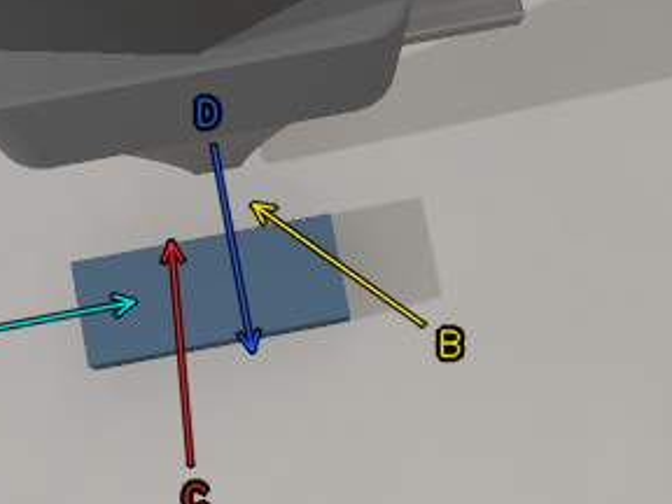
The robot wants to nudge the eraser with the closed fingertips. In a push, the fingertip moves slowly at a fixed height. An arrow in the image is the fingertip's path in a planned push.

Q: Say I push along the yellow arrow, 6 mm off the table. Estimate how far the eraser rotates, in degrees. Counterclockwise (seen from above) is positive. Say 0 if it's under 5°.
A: 27
